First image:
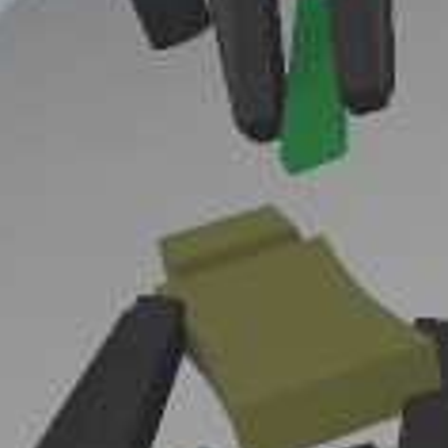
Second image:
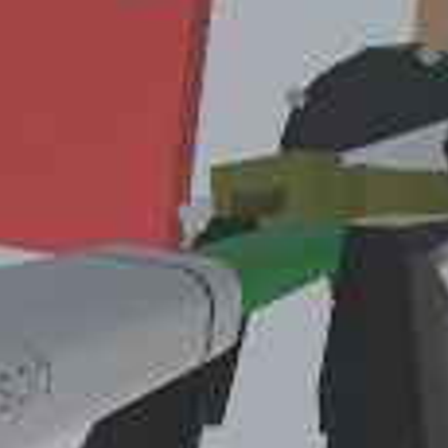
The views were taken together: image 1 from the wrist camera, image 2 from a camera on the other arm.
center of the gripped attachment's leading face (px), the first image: x=225, y=260
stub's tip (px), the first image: x=313, y=153
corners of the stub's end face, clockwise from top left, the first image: x=276, y=152, x=337, y=128, x=349, y=154, x=289, y=177
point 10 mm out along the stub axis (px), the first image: x=311, y=187
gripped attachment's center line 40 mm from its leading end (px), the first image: x=331, y=392
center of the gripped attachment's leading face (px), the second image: x=258, y=200
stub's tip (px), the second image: x=328, y=240
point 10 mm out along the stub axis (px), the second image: x=343, y=234
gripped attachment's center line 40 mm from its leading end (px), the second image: x=410, y=200
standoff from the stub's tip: 16.2 mm
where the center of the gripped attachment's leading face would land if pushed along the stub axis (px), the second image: x=225, y=206
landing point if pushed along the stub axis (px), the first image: x=234, y=200

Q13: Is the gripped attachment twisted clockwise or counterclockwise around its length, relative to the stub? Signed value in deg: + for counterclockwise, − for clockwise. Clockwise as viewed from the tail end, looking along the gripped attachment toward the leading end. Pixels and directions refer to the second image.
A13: -15

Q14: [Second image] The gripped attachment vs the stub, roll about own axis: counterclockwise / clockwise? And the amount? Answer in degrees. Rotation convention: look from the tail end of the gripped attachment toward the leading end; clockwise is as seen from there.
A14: clockwise, 15°

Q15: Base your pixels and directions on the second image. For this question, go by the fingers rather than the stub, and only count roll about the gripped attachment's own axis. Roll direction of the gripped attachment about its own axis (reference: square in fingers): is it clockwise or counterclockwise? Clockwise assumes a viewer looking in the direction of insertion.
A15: counterclockwise

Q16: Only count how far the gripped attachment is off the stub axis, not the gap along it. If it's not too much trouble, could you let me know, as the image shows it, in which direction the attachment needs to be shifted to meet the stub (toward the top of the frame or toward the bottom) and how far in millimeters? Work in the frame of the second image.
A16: Toward the bottom of the frame, 3.8 mm

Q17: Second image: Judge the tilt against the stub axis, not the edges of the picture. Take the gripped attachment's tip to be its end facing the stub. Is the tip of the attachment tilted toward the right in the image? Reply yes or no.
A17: no

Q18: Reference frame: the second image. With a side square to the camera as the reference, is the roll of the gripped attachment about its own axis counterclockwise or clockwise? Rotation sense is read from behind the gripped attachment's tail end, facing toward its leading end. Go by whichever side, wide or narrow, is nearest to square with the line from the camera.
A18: clockwise

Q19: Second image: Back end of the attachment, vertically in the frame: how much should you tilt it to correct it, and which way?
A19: 2°, up

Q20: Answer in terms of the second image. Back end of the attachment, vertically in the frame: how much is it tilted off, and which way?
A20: 2°, down

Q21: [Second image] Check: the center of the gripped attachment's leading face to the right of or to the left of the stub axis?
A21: left

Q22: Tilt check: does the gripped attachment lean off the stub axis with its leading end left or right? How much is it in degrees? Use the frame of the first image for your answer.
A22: left, 20°
